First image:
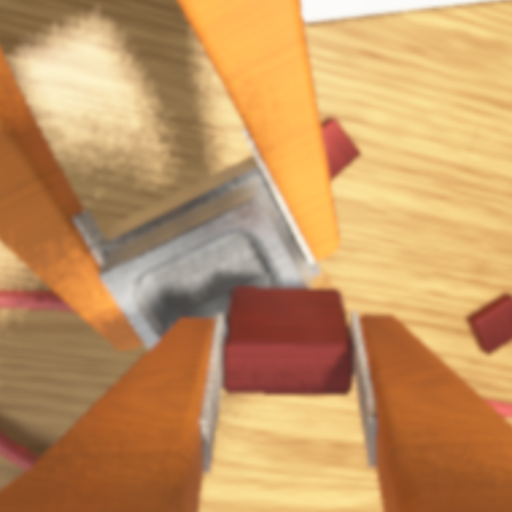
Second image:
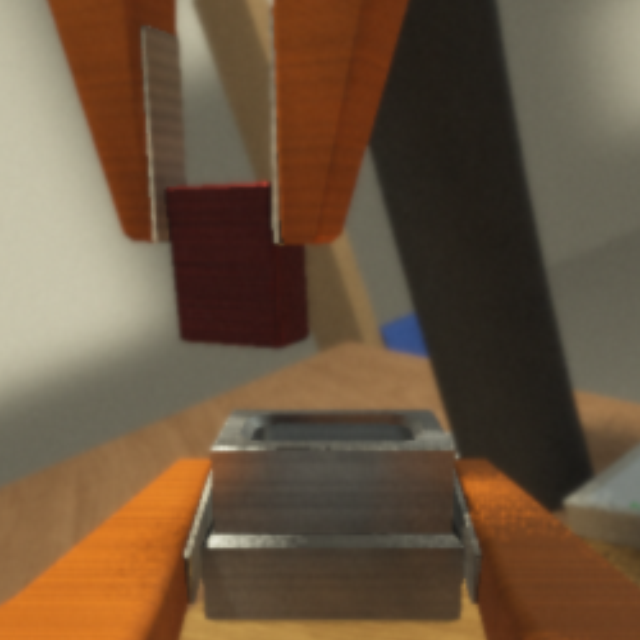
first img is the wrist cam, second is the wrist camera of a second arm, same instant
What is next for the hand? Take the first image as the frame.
Swing the held part's rear end 4° away from the viewer, pivoting on its leading end. Twist it 30° anticlockwise, as seen from its rear end. Move the held part 13.7 mm to the left and 2.6 mm away from the viewer. Then slide it straight in.

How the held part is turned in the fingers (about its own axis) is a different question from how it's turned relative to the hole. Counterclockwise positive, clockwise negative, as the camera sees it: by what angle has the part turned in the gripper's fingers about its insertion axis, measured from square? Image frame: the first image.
-3°

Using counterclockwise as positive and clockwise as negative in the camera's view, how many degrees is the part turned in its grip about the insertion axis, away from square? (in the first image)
-3°

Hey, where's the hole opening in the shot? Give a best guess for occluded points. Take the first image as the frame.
[206, 287]

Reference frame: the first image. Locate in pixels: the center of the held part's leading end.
[285, 310]

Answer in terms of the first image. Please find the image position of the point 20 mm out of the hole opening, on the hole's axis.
[196, 341]

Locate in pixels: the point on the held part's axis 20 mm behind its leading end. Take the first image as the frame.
[288, 365]

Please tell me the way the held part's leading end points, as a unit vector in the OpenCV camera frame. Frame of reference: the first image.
[-0.06, -0.34, 0.94]

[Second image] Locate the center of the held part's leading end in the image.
[244, 340]

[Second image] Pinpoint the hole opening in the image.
[332, 426]

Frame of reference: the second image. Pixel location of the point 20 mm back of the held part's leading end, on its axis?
[233, 196]

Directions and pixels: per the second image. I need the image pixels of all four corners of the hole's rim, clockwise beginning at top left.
[256, 415], [409, 415], [418, 439], [246, 439]

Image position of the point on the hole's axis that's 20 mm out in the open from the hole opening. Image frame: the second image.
[332, 283]

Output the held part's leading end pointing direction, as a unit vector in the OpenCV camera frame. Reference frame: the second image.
[0.04, 0.95, 0.31]

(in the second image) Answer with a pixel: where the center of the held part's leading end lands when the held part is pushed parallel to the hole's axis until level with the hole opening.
[246, 417]

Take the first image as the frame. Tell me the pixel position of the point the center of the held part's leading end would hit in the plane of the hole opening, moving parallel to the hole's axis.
[285, 281]

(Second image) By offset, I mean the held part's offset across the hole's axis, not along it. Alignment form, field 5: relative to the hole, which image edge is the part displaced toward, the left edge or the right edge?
Left edge

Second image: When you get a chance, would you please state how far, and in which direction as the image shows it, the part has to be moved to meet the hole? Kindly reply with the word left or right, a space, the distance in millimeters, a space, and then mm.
right 12.5 mm
